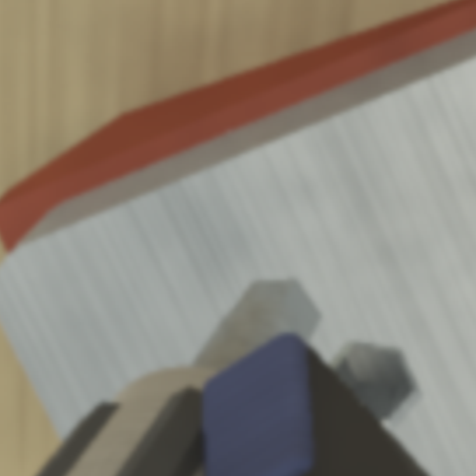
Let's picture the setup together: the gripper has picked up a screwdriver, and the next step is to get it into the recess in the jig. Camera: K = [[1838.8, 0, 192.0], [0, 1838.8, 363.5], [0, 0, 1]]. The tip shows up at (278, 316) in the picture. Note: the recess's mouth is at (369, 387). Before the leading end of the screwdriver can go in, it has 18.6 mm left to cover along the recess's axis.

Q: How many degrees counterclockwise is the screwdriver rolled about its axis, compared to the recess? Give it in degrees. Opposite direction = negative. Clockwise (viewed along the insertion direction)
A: +11.4

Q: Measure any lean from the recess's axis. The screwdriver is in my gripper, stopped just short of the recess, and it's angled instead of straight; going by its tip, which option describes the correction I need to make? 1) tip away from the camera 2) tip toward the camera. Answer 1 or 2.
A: 2

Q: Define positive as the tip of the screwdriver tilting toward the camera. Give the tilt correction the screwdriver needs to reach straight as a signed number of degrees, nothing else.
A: 5.8

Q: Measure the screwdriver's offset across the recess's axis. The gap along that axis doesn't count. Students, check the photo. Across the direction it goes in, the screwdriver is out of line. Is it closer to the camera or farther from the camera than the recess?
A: Closer

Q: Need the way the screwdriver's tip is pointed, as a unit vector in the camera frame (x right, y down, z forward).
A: [0.20, -0.29, 0.94]

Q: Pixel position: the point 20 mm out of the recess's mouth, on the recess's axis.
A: (343, 466)

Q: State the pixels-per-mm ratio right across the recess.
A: 9.2

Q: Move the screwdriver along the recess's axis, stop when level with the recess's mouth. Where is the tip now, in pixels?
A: (309, 253)

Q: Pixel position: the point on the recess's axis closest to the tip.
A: (345, 460)
